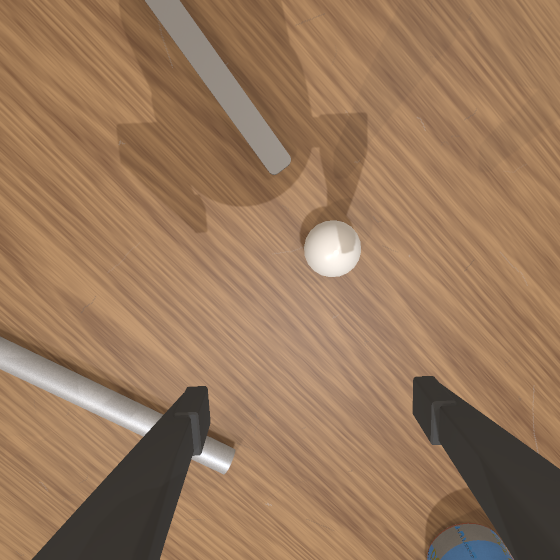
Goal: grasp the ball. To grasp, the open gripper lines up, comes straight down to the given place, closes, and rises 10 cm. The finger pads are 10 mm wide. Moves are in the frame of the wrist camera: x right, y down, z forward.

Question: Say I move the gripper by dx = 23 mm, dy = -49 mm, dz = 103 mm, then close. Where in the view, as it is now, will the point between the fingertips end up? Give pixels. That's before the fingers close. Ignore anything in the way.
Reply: [338, 257]

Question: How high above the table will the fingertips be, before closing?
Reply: 17 mm

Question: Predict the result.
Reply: It's held firmly, and lifts cleanly.

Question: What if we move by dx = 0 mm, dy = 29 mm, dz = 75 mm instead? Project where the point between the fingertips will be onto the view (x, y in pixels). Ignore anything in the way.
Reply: [299, 415]

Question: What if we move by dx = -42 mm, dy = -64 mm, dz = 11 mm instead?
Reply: [183, 199]

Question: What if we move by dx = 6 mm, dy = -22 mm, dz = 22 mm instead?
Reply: [322, 320]

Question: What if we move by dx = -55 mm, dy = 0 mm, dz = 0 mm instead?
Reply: [131, 400]
